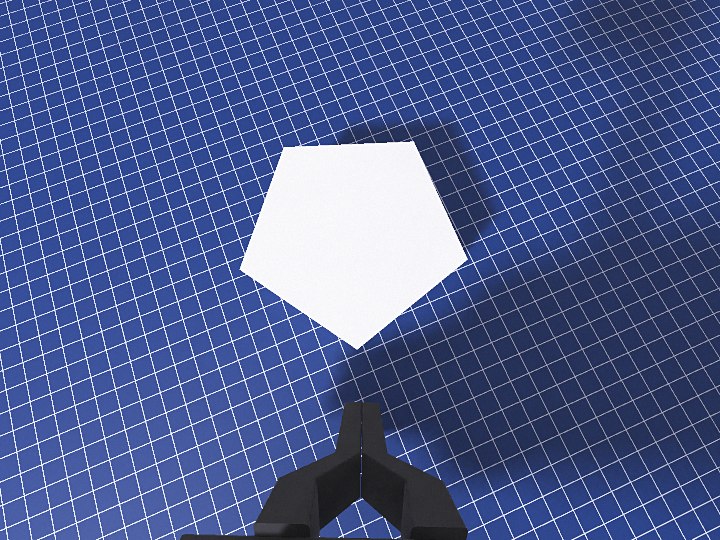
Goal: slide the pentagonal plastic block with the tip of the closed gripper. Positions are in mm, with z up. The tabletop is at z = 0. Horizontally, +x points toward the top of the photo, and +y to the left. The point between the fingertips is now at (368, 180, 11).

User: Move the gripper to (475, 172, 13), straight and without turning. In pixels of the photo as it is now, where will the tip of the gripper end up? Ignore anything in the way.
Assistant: (380, 170)

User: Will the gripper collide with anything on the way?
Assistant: Yes

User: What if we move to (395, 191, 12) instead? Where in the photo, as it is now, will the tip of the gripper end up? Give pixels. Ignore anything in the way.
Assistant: (335, 353)
